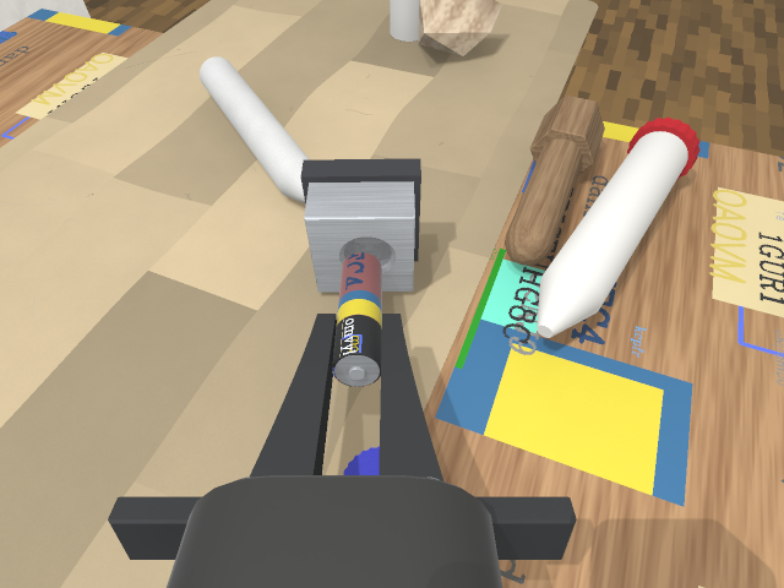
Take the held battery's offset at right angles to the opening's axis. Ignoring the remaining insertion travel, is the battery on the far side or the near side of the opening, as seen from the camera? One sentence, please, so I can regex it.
It is on the far side.
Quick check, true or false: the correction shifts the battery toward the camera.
True
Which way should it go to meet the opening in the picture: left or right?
Right
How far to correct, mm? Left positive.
-1.9 mm
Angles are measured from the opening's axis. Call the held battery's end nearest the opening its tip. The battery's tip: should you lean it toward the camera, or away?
toward
